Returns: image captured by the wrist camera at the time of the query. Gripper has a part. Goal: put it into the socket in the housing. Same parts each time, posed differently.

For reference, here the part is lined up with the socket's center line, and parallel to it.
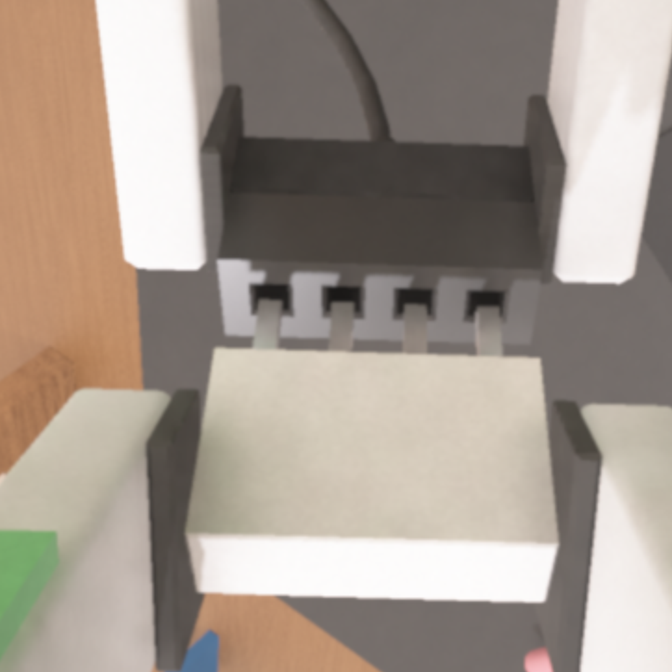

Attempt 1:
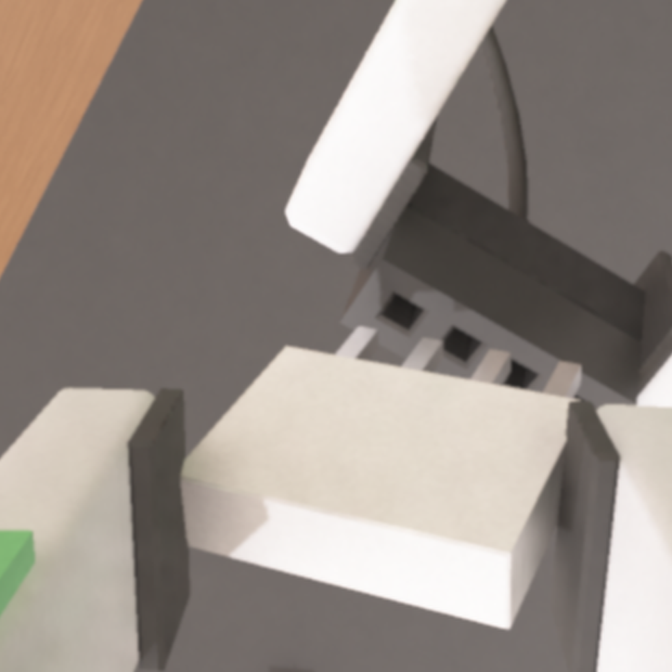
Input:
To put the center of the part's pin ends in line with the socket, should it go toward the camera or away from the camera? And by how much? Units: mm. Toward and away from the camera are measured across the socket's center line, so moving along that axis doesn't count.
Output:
5.8 mm away
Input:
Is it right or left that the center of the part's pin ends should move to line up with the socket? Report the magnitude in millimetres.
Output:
2.7 mm right
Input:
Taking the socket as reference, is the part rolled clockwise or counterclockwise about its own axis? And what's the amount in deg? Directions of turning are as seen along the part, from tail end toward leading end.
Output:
33 degrees counterclockwise
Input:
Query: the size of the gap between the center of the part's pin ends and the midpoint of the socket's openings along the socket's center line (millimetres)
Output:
6.2
